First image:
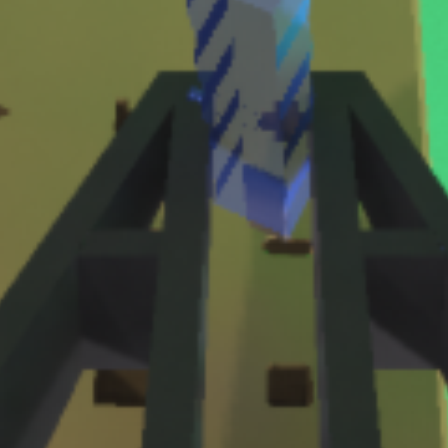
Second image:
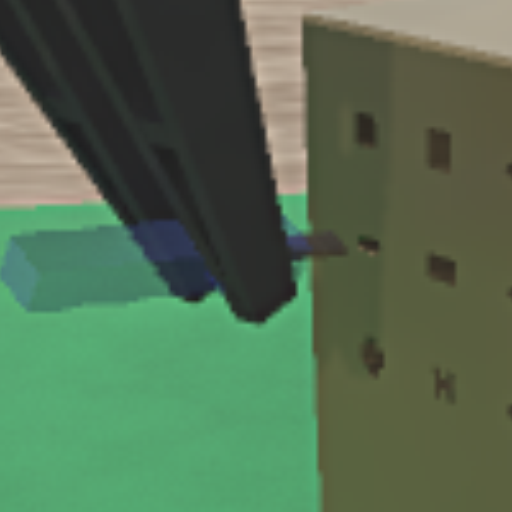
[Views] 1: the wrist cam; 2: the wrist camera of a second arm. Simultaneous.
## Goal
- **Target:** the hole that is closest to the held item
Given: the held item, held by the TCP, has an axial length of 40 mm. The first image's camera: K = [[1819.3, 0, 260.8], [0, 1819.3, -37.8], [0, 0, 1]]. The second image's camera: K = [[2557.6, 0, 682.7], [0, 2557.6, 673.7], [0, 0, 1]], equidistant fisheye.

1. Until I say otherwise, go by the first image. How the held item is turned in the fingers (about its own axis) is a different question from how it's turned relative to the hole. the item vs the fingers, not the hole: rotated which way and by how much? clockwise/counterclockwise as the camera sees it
clockwise, 26.5°

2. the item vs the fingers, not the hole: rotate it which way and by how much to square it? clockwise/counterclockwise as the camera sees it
counterclockwise, 26.5°

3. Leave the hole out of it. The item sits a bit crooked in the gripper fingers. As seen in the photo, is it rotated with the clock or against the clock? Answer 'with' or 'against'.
with

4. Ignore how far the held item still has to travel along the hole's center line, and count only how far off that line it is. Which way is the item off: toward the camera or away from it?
Toward the camera, 2 mm.

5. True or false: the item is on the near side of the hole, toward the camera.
True

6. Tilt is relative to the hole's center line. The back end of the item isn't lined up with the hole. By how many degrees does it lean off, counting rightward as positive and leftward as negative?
-4.6°

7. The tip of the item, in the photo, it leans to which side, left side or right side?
right

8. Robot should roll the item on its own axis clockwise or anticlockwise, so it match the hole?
anticlockwise

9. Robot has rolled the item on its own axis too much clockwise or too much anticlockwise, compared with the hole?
clockwise

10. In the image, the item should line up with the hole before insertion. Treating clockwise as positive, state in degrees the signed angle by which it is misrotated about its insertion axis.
+26.4°

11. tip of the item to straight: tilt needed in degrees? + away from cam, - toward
-7.7°

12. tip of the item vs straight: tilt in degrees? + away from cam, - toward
+7.7°

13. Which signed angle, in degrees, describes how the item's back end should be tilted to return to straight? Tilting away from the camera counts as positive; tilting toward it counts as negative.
+7.7°

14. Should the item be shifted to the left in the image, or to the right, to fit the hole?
It should be shifted to the right.
